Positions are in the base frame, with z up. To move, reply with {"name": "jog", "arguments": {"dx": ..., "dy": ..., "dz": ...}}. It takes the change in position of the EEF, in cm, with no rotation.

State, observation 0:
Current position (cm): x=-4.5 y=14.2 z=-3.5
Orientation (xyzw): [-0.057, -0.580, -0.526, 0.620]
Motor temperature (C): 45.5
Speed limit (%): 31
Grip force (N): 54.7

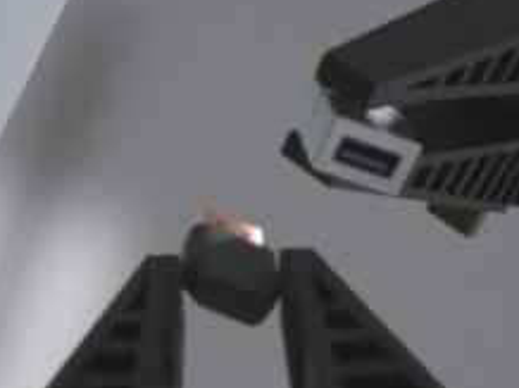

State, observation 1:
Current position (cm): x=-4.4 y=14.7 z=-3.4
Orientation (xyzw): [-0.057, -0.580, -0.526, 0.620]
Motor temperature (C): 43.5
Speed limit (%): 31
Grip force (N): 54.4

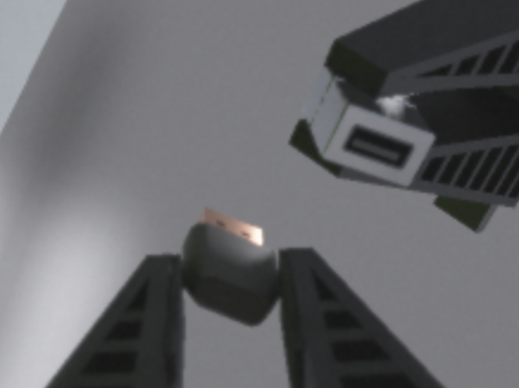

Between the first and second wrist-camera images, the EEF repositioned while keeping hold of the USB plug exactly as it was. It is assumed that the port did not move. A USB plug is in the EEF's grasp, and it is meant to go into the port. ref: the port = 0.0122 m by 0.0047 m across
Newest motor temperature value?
43.5 C
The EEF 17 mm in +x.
{"name": "jog", "arguments": {"dx": 1.7, "dy": 0.0, "dz": 0.0}}
